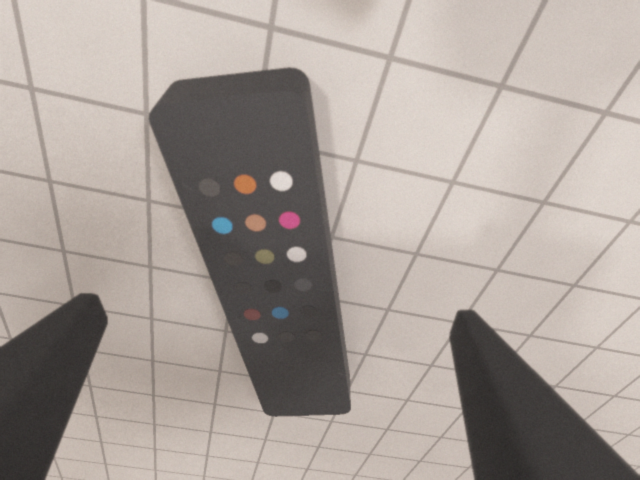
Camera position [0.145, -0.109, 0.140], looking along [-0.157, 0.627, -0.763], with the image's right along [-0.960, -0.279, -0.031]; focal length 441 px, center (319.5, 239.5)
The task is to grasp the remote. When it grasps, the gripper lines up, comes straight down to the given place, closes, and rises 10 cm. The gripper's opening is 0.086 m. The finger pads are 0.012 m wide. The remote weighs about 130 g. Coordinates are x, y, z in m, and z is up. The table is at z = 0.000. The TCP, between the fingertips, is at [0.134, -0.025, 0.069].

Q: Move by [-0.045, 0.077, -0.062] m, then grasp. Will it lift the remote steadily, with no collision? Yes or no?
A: No

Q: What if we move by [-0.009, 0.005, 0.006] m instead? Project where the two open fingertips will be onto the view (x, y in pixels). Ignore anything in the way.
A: [130, 347] and [480, 362]
